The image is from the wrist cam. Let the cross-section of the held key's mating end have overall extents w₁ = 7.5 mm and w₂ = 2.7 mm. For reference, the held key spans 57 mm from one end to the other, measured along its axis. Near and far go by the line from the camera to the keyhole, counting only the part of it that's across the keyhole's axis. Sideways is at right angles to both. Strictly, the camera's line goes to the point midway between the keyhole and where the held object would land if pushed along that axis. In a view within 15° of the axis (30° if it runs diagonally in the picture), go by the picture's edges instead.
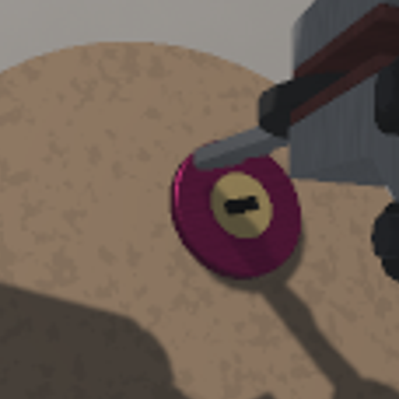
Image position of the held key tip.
[202, 162]
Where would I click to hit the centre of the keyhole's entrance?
[241, 205]
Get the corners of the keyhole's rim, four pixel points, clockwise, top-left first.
[222, 201], [255, 195], [260, 209], [227, 216]
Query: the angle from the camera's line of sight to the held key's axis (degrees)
33.7
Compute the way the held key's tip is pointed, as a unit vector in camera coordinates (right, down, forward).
[-0.66, 0.04, 0.75]
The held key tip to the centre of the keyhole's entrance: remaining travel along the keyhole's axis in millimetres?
4 mm
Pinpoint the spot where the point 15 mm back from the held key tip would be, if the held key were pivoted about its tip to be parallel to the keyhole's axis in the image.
[240, 132]
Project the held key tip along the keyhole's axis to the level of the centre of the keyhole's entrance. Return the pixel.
[194, 169]
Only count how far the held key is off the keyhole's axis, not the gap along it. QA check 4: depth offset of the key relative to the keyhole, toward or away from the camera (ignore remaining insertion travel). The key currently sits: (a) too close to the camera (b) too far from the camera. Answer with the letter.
a
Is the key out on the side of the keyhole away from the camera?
No
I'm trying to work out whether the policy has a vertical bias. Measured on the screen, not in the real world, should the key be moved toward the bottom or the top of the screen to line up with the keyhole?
Bottom
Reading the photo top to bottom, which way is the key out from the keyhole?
Toward the top
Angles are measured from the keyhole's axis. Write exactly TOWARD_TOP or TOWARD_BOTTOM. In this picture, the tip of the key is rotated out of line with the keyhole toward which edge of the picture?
TOWARD_TOP
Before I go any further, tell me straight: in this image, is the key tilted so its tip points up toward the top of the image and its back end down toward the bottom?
Yes
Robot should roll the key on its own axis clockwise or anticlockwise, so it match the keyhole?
anticlockwise
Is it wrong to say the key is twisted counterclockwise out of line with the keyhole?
Yes
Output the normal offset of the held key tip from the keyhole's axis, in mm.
12
